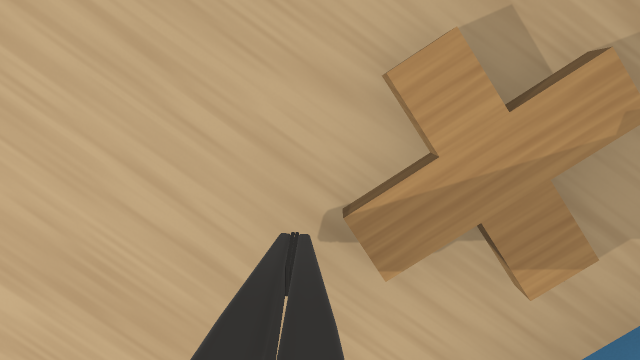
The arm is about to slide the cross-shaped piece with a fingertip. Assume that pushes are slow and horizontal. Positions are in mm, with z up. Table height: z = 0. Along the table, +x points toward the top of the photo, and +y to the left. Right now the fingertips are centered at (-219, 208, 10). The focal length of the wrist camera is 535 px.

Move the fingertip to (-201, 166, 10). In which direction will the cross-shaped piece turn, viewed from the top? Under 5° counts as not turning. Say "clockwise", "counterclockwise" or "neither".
neither

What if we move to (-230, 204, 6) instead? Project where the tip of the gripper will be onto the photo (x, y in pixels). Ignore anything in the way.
(307, 272)

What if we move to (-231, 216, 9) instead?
(272, 280)

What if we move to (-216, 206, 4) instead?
(301, 229)
